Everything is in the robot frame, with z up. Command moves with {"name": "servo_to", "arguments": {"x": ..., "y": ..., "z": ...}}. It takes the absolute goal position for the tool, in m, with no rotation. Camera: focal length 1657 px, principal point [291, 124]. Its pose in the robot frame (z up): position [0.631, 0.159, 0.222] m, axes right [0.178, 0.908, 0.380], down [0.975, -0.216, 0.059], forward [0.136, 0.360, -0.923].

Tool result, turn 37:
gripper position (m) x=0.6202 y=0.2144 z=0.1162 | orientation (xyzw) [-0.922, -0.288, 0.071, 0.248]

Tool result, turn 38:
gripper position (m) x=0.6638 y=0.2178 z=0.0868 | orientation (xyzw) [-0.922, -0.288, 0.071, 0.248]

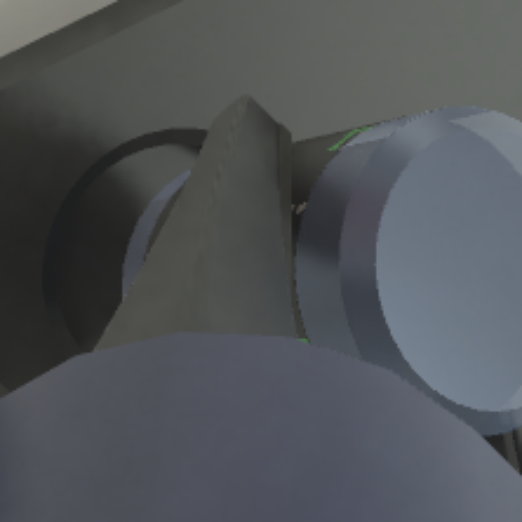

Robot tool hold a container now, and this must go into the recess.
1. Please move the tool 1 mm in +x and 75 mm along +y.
{"name": "servo_to", "arguments": {"x": 0.6648, "y": 0.2928, "z": 0.0868}}
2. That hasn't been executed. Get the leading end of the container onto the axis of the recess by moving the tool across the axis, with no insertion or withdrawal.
{"name": "servo_to", "arguments": {"x": 0.6640, "y": 0.2179, "z": 0.0868}}
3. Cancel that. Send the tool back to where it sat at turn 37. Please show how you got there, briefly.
Now at x=0.6638 y=0.2178 z=0.0868
Move by x=-0.0436 y=-0.0034 z=0.0294
x: 0.6638 - 0.0436 = 0.6202
y: 0.2178 - 0.0034 = 0.2144
z: 0.0868 + 0.0294 = 0.1162
=> {"name": "servo_to", "arguments": {"x": 0.6202, "y": 0.2144, "z": 0.1162}}
